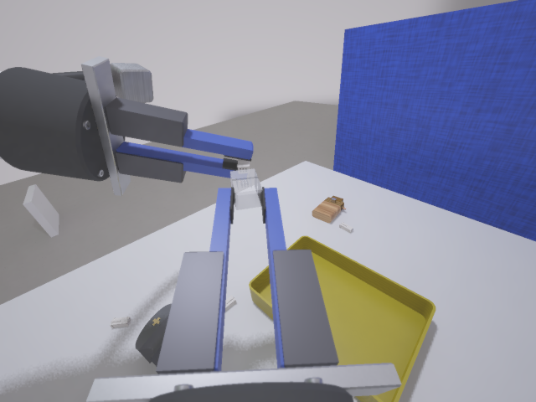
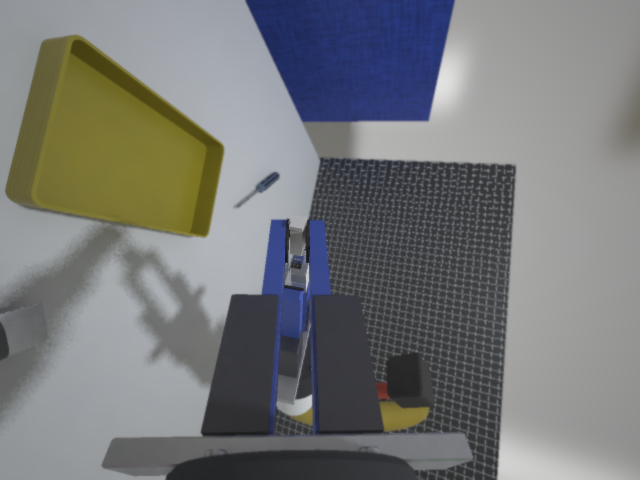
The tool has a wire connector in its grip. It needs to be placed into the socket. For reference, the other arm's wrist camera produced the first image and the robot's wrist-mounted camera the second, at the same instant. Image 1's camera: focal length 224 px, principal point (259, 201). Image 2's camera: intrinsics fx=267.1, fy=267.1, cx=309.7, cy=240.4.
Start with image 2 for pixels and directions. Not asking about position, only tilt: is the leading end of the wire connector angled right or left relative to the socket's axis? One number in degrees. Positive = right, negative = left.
-2.7
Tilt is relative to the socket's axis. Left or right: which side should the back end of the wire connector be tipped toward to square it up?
Left
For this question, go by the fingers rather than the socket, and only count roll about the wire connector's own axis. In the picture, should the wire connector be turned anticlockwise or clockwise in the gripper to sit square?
anticlockwise
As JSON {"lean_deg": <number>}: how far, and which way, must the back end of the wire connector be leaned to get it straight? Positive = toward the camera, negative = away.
{"lean_deg": 10.0}
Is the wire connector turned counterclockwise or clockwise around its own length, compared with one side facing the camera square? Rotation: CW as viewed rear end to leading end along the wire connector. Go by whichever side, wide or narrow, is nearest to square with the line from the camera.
clockwise
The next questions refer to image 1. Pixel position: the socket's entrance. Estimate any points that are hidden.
(242, 178)
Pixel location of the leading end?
(243, 170)
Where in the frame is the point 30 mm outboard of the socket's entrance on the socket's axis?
(236, 155)
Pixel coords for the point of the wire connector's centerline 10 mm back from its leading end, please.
(243, 162)
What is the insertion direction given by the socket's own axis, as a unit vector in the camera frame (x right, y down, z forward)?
[0.23, 0.67, -0.71]
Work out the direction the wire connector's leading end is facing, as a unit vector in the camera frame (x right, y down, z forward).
[0.05, 0.68, -0.73]
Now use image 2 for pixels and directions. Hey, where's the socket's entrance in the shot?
(296, 261)
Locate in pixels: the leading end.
(297, 250)
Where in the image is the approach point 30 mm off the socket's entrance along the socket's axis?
(294, 229)
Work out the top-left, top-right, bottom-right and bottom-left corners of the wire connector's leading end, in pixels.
(294, 243), (305, 246), (301, 256), (290, 254)
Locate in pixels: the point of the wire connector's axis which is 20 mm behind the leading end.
(298, 222)
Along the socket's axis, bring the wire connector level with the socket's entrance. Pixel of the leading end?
(298, 258)
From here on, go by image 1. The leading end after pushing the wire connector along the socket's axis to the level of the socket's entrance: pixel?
(245, 177)
